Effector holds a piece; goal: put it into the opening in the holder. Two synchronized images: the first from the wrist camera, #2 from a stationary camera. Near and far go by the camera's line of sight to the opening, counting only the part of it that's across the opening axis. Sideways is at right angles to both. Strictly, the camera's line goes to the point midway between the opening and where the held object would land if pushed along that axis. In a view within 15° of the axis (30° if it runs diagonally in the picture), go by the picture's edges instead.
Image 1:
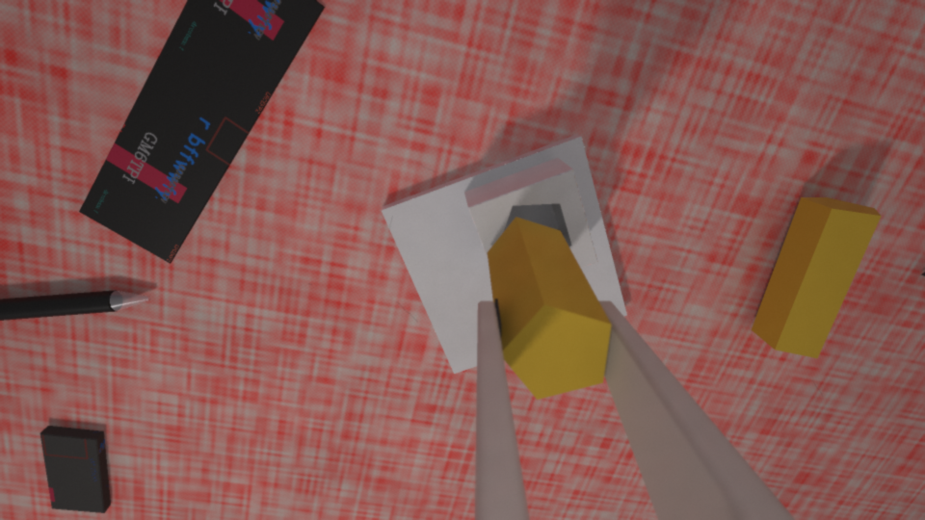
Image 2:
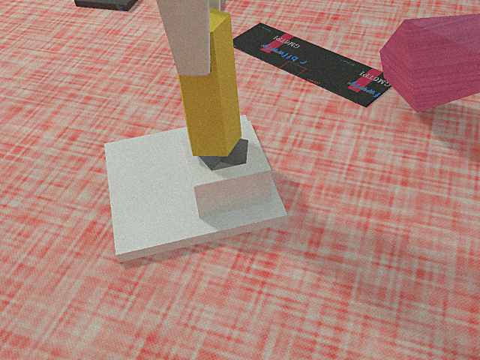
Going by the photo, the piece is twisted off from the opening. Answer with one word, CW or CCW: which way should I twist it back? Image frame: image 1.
CCW
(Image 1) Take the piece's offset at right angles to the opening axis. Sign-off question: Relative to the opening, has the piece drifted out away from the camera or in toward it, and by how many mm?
Out away from the camera, 3 mm
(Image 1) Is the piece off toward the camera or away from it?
away
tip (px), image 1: [526, 252]
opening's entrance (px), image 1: [535, 235]
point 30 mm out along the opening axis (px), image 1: [550, 260]
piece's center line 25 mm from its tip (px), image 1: [533, 275]
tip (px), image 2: [213, 141]
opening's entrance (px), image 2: [223, 151]
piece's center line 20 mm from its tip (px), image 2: [210, 115]
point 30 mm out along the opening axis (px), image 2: [219, 113]
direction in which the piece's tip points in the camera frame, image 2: [0.08, 0.75, 0.66]
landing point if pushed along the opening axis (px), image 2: [214, 146]
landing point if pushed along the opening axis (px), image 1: [524, 249]
